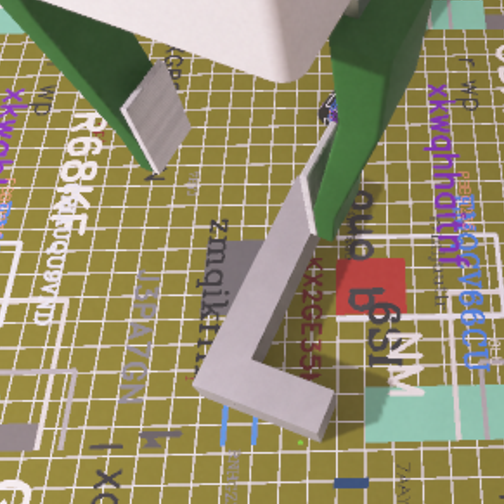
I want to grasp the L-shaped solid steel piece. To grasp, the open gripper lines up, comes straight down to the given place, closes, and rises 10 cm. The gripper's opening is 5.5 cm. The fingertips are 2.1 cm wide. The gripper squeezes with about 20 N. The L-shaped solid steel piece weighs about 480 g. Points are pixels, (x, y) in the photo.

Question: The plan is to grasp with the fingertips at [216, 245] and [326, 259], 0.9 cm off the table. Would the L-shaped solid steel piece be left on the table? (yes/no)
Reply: no
